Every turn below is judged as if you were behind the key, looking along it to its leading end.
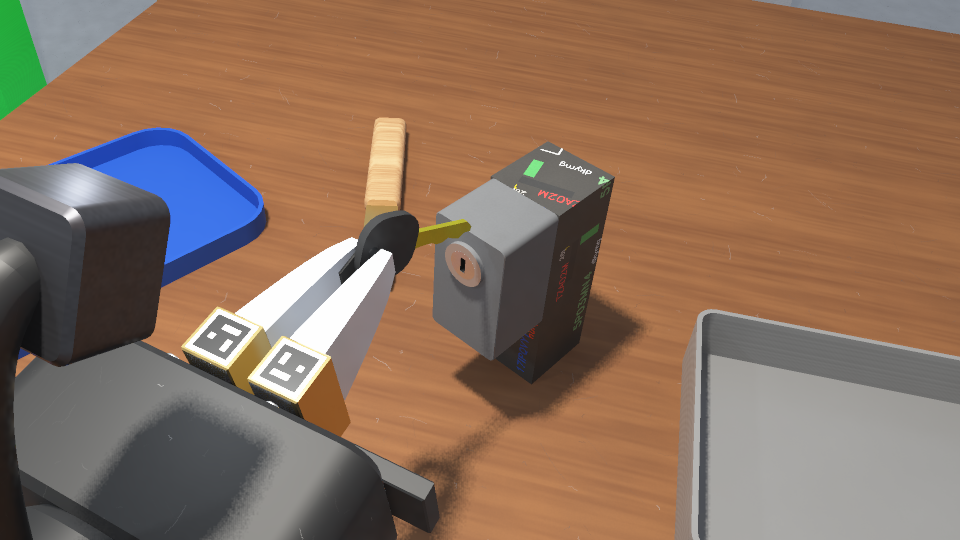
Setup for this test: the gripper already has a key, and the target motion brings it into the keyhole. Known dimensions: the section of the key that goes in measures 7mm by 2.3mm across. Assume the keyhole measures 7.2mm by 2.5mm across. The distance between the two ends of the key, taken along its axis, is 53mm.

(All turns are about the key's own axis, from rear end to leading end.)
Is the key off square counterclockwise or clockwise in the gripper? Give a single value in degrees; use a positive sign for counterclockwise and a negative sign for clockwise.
-5
